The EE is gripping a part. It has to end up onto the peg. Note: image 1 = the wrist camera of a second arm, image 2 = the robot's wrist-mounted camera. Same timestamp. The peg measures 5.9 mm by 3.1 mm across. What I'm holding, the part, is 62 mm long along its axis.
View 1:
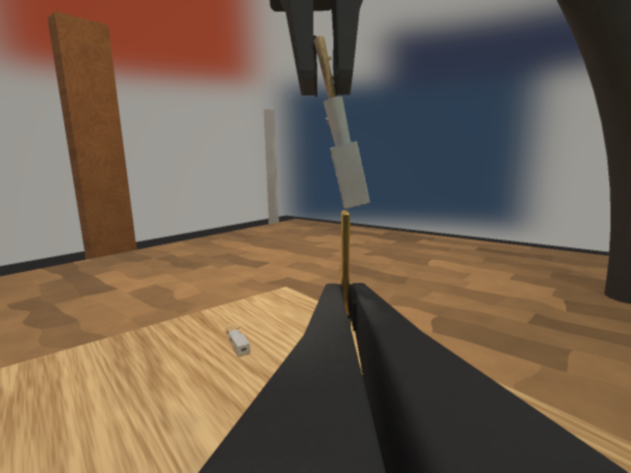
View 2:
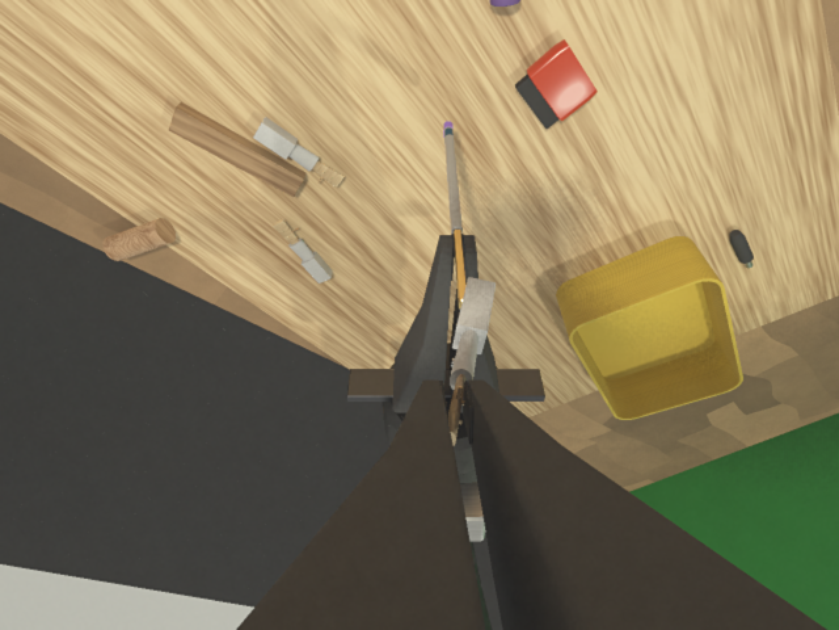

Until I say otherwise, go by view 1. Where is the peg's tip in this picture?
(345, 211)
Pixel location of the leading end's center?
(356, 203)
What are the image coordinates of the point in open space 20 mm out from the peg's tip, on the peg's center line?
(345, 158)
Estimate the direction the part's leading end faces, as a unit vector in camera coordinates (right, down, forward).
[0.24, 0.94, 0.24]
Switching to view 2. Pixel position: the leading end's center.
(479, 291)
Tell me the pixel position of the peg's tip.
(463, 305)
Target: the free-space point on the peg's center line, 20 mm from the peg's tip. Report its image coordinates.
(466, 347)
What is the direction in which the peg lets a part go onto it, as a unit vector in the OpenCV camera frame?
[-0.01, -0.76, 0.65]
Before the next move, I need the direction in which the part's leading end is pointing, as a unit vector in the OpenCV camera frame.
[0.22, -0.72, 0.66]
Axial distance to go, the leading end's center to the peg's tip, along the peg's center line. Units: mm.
1 mm
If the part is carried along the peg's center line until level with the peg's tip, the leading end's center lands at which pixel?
(479, 289)
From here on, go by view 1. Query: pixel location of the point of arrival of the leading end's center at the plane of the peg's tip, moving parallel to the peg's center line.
(356, 206)
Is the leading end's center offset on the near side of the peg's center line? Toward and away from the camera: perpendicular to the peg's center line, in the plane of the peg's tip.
No
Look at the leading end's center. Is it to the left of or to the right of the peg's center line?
Right
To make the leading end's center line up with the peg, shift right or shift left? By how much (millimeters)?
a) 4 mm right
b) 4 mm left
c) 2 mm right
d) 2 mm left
b
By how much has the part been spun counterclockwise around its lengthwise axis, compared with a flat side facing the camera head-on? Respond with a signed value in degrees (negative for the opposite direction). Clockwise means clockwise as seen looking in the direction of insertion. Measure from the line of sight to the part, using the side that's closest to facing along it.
1
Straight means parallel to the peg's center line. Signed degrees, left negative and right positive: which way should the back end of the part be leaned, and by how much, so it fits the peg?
+13°
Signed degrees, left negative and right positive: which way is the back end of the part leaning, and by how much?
-13°
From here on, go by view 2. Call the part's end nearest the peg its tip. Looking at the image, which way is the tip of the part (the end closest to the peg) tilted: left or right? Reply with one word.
right
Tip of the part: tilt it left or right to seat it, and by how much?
Left by 13°
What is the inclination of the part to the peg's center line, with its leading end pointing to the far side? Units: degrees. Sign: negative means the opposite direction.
4
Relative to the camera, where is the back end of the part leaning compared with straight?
Toward the camera
